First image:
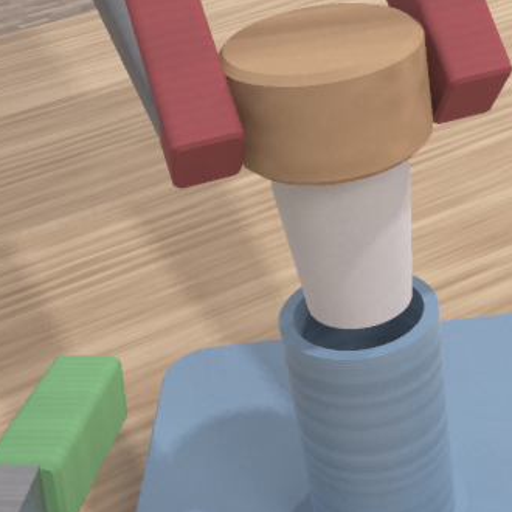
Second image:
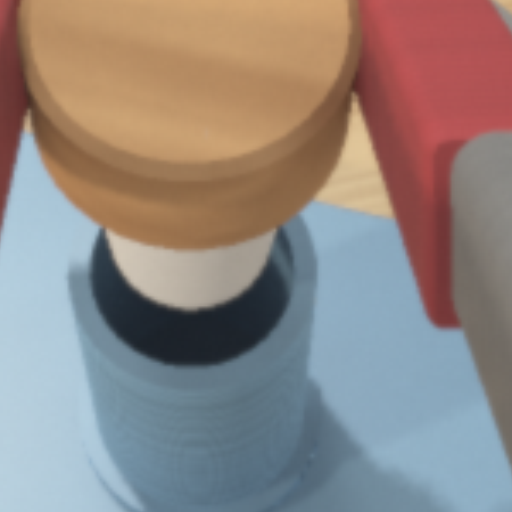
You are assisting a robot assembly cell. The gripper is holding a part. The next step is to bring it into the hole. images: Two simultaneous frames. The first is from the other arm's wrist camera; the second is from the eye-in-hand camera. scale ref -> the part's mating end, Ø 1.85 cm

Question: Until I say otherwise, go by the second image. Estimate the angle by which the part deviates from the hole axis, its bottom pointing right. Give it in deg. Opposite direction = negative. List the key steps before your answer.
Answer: Bottom at (190, 231)
30 mm back along its center line: (189, 77)
If it were straight, that would be at (181, 77)
The difference has a component of 7.1 px right
At about 12.67 px/mm, that's 7.1 / 12.67 = 0.6 mm
Its top leans asin(0.6 / 30) = 1° that way, so its bottom points left
Answer: -1

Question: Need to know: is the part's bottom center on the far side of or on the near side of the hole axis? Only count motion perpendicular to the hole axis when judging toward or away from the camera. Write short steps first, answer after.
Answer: The second image: bottom at (190, 231), hole at (191, 268)
The first image: bottom at (359, 297), hole at (358, 310)
Let g be the gap along the axis, d the offset away from the second image's camera, and s the offset to the right in the second image
s ≈ 0.1 mm
In the second image it looks 3.4 mm out along the axis: 0.38 g + 0.92 d = 3.4
In the first image it looks 1.8 mm out along the axis: 0.83 g - 0.54 d - 0.15 s = 1.8
Solving: g = 3.6 mm, d = 2.2 mm
Answer: Far side

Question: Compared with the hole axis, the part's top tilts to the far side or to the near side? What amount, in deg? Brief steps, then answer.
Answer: If it were straight, the part would be seen about 24° from end-on
It's seen about 24° from end-on
Its top leans 24 - 24 = 0°
Answer: 0°
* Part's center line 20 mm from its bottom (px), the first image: (340, 173)
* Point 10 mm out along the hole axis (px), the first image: (350, 252)
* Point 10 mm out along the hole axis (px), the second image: (189, 225)
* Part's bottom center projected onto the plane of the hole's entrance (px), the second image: (191, 247)
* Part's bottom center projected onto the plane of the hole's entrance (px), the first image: (362, 318)

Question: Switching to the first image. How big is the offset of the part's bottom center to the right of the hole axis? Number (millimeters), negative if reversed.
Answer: 0.5

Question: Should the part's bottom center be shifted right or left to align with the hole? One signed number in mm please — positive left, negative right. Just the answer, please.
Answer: 0.5
